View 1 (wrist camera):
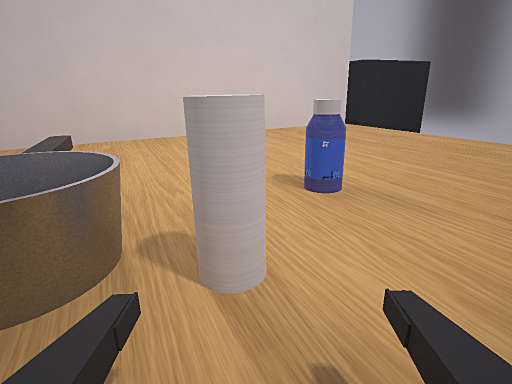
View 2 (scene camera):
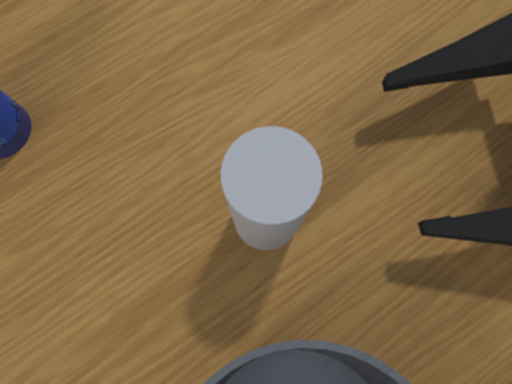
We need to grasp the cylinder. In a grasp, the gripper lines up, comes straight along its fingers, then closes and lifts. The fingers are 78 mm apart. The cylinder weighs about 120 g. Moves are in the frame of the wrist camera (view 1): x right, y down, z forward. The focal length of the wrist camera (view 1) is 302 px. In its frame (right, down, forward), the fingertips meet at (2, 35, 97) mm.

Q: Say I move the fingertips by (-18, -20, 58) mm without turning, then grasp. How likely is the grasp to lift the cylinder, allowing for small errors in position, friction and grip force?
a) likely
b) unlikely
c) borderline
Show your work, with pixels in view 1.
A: Open fingertips: (148, 222) and (300, 219)
Their height above the table: 42 mm
Way in: clear.
The fingers overlap it by 3 mm from their tips.
They meet a corner or a slope.
That's too steep for friction to hold.
Answer: b
